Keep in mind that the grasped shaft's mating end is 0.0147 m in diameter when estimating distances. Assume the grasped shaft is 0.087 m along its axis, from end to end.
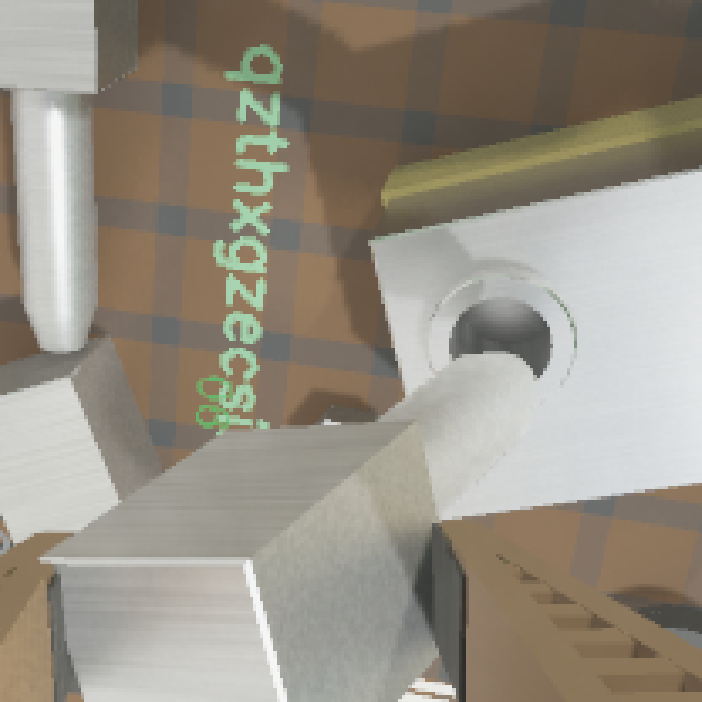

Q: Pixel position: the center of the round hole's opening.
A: (500, 346)

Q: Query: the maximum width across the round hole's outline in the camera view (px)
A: 104

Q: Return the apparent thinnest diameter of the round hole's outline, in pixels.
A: 97

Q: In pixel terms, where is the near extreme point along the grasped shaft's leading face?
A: (510, 354)

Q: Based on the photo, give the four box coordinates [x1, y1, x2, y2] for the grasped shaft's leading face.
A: [476, 353, 536, 412]

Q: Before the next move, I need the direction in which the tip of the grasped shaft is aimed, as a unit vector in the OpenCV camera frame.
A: [0.53, -0.42, 0.73]

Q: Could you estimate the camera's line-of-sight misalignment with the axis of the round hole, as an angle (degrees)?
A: 19

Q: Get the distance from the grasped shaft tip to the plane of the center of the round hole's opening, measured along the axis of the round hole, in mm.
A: 19

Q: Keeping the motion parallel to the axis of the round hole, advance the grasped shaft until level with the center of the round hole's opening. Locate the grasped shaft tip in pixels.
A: (512, 340)

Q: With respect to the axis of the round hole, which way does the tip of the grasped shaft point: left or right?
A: Right

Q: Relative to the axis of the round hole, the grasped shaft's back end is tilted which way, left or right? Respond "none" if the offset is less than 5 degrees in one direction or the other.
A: Left

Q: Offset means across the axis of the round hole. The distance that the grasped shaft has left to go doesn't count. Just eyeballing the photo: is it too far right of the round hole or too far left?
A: It's too far right.

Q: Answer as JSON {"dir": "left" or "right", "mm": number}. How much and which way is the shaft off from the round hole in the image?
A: {"dir": "right", "mm": 2}

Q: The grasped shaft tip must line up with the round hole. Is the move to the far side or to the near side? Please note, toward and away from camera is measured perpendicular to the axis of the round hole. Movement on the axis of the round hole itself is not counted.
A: Far side

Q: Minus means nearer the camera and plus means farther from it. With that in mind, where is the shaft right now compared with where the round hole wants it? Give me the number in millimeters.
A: -1 mm

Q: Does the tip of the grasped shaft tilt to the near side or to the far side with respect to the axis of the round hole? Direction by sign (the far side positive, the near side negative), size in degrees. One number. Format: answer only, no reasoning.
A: -3

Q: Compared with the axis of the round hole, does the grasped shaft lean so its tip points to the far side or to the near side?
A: Near side

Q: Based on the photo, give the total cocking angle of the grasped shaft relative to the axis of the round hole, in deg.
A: 19
